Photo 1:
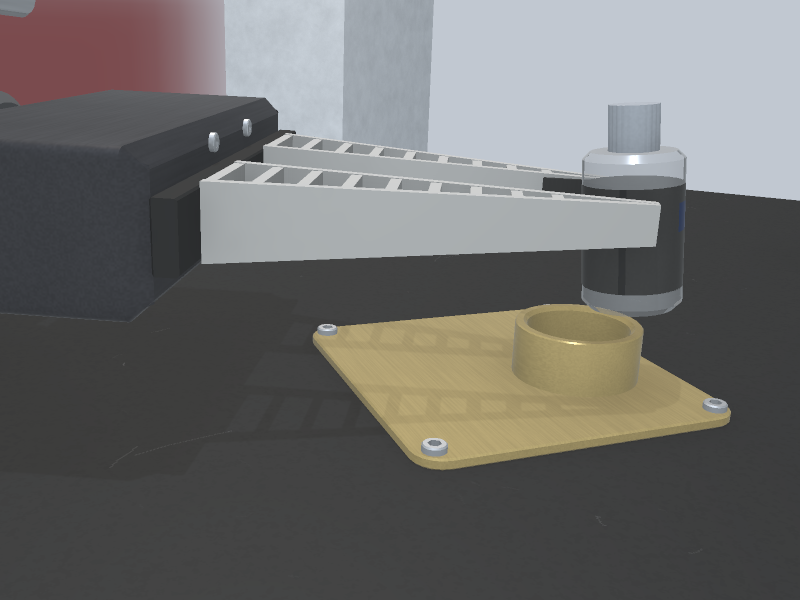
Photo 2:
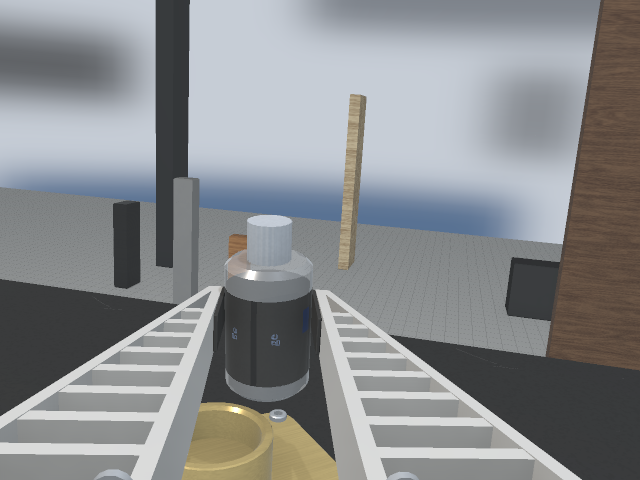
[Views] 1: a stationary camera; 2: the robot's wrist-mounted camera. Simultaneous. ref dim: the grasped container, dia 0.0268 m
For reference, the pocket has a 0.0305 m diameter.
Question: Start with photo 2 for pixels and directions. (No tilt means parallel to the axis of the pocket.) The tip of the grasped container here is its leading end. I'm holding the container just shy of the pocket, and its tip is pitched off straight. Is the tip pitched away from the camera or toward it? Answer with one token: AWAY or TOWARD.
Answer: AWAY
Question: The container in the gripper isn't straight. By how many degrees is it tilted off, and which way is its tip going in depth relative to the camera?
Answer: 5°, tip away from the camera
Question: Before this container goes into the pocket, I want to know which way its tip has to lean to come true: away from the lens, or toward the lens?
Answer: Toward the lens
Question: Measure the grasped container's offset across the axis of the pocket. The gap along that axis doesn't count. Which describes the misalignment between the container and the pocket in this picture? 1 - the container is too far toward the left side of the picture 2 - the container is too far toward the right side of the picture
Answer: 2
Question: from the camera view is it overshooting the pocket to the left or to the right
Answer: to the right
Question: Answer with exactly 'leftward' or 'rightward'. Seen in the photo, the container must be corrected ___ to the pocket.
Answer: leftward
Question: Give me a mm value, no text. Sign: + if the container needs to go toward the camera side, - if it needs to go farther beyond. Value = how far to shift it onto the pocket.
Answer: 10.8
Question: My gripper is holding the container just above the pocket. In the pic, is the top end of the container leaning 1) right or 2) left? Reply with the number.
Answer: 2
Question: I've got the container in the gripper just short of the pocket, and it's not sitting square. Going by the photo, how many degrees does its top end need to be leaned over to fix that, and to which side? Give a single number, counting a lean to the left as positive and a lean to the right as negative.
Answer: -2°
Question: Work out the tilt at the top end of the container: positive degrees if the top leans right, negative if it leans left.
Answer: -2°
